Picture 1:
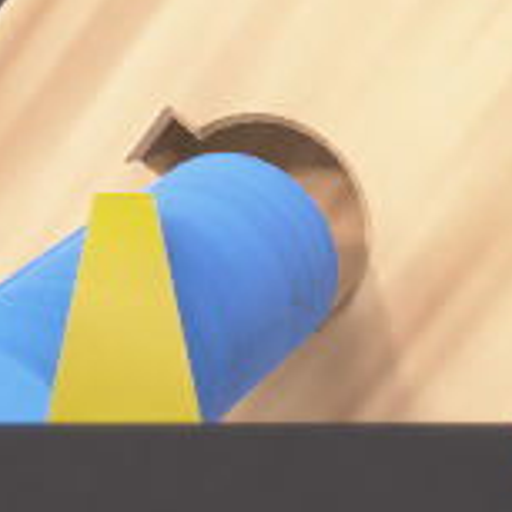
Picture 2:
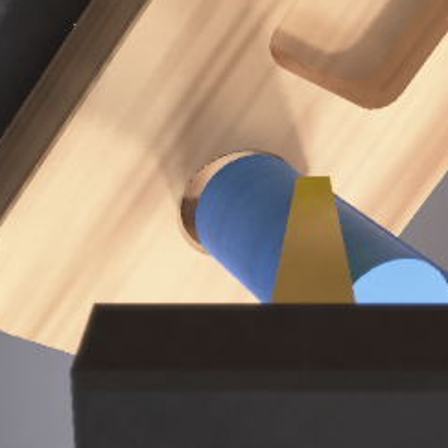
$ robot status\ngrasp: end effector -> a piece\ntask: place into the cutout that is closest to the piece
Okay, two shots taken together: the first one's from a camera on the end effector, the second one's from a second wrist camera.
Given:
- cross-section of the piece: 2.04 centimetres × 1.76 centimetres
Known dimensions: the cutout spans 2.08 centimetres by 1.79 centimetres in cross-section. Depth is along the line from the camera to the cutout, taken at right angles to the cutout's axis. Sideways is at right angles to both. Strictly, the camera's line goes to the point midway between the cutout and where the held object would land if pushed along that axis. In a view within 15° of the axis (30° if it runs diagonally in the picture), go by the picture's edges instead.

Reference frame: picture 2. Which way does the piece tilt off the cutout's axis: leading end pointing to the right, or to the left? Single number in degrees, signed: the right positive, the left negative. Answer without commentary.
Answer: -11
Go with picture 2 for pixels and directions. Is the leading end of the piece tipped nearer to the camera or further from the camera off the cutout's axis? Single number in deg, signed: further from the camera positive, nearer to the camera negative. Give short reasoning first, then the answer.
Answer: Leading end at [249, 210]
30 mm back along its center line: [348, 290]
If it were straight, that would be at [322, 337]
The difference has a component of 22.2 px nearer to the camera
At about 5.5 px/mm, that's 22.2 / 5.5 = 4.0 mm
Its tail end leans asin(4.0 / 30) = 8° that way, so its leading end points further from the camera
So: 8
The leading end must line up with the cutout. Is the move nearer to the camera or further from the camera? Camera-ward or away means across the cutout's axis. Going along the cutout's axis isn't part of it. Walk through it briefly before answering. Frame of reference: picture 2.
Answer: Picture 2: leading end at [249, 210], cutout at [239, 204]
Picture 1: leading end at [239, 254], cutout at [258, 228]
Let g be the gap along the axis, d the offset away from picture 2's camera, and s the offset to the right in picture 2
s ≈ 1.0 mm
In picture 2 it looks 1.5 mm out along the axis: 0.63 g + 0.78 d = 1.5
In picture 1 it looks 1.1 mm across the axis (down is positive): -0.99 d - 0.12 s = 1.1
Solving: g = 3.9 mm, d = -1.2 mm
So: Further
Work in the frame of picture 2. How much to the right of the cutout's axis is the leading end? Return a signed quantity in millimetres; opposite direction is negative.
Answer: 1.0
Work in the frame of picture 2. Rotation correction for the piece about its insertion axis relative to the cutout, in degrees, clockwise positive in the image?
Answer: +32
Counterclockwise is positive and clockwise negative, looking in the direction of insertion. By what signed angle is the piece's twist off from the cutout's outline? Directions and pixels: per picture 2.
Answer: +32°
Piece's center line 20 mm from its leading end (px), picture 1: [125, 346]
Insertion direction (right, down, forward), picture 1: [0.35, -0.05, 0.93]
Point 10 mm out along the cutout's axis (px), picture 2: [260, 242]
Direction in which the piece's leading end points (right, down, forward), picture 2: [-0.47, -0.25, 0.85]
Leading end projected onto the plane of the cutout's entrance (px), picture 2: [241, 196]
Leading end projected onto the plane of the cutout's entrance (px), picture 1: [253, 246]
